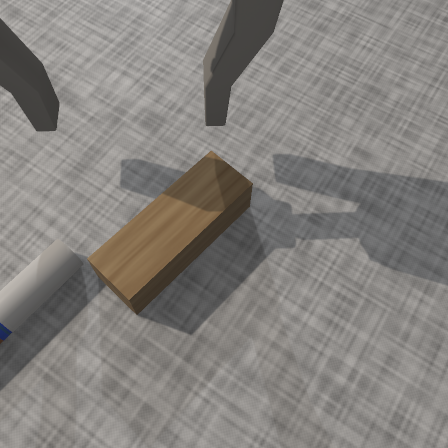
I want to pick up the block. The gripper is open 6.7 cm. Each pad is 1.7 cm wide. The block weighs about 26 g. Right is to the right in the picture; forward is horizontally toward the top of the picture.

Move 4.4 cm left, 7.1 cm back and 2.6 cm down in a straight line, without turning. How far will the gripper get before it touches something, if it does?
About 3.1 cm
